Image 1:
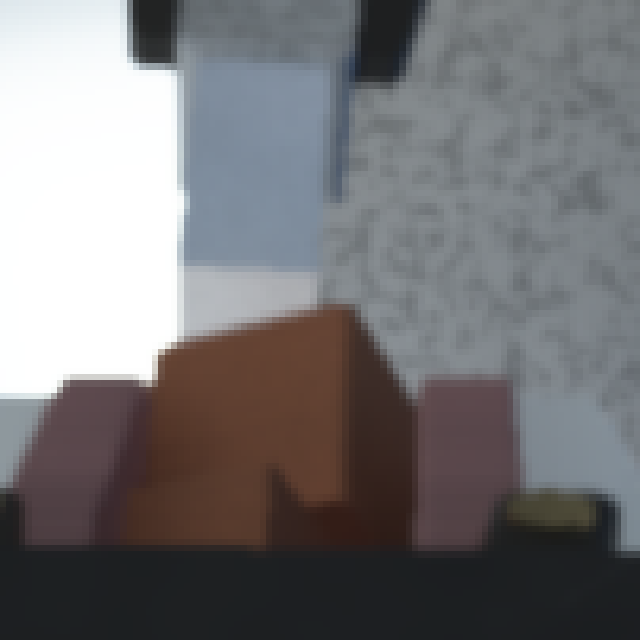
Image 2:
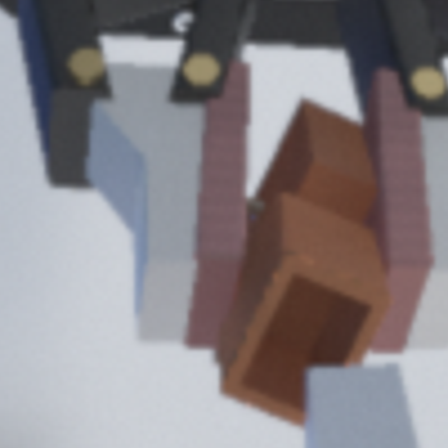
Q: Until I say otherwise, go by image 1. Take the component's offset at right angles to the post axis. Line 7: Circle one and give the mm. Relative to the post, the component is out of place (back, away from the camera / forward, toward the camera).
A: Forward, toward the camera, 3.9 mm

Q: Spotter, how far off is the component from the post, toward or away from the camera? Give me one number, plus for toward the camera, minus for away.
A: +3.9 mm

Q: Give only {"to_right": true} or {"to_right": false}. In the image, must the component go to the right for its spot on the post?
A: {"to_right": false}

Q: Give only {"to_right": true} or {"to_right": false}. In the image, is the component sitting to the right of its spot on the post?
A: {"to_right": true}

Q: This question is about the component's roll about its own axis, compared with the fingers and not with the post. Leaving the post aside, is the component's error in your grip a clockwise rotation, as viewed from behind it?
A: No

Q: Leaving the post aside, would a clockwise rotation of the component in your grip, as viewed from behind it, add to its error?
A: No

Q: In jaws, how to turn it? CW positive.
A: +21°

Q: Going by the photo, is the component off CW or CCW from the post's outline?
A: It's off 25° CCW.
